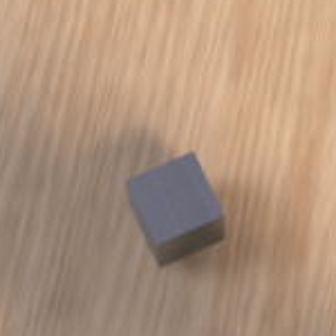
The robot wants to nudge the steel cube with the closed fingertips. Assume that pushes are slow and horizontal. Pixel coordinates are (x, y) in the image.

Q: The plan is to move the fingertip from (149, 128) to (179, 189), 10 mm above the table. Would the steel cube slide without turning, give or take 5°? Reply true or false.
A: false
